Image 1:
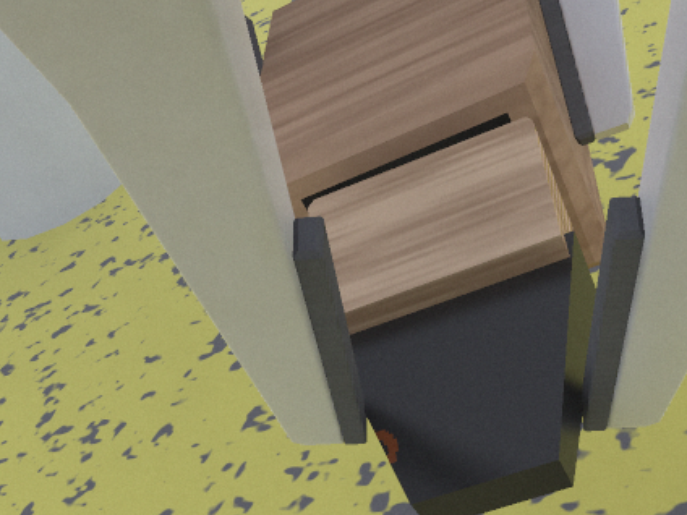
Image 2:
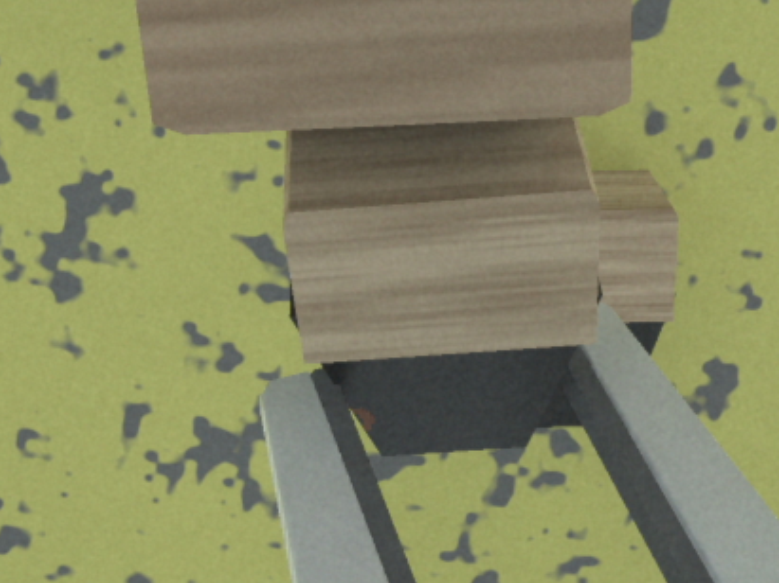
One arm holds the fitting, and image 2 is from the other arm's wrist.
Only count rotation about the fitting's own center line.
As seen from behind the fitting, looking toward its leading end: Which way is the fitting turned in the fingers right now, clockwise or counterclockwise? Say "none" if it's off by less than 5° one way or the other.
Counterclockwise
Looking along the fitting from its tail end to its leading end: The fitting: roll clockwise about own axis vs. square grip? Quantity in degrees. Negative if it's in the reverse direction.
-18
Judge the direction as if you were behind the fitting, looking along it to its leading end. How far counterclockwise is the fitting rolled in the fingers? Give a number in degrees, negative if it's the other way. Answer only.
18
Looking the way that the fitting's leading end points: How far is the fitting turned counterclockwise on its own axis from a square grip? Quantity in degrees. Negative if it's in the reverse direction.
18
